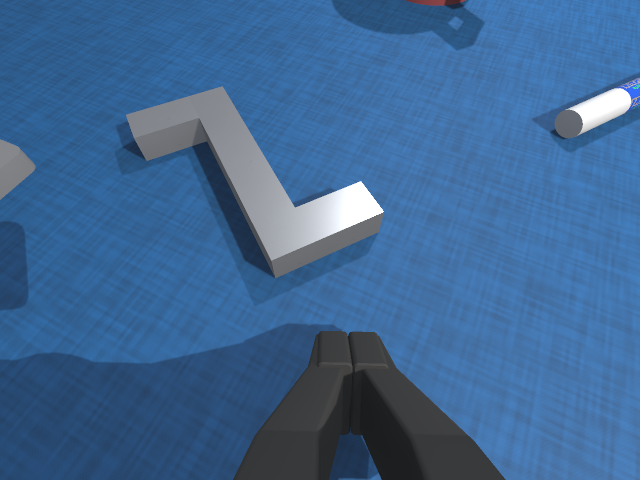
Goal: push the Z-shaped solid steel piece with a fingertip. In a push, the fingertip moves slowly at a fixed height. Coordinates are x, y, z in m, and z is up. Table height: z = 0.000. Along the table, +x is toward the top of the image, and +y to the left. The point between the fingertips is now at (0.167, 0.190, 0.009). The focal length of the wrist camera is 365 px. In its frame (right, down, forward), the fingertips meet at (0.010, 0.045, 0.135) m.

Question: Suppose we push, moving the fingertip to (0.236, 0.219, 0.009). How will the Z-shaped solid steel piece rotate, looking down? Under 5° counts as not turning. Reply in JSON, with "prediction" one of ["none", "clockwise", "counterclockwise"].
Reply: {"prediction": "none"}

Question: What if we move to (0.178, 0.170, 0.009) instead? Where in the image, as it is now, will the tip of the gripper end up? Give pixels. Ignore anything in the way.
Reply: (396, 332)
